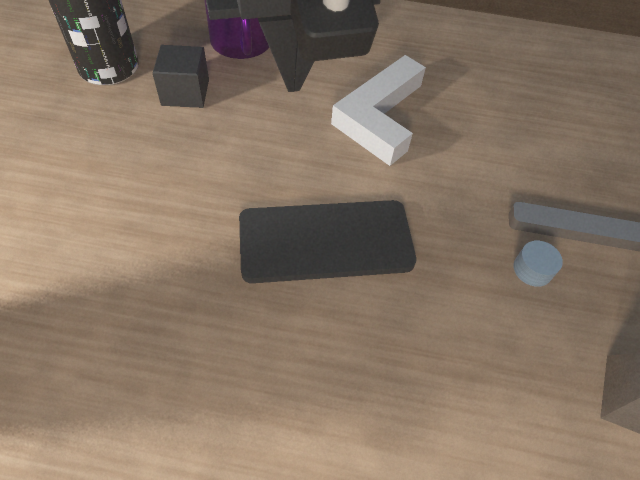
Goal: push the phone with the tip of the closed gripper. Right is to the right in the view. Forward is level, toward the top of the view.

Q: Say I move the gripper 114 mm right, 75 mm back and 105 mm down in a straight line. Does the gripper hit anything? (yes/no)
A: no
